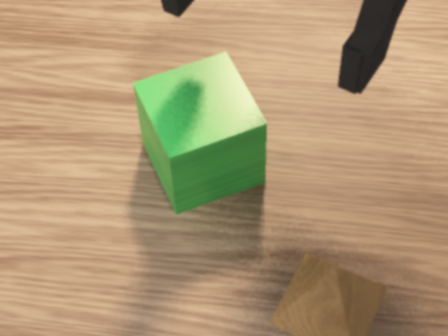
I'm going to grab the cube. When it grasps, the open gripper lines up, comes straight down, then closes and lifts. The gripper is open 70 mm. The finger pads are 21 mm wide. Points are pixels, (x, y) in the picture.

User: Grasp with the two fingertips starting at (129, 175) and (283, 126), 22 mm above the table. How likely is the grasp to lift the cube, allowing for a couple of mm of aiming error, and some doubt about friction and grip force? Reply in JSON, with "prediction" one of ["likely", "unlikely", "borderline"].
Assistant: {"prediction": "likely"}
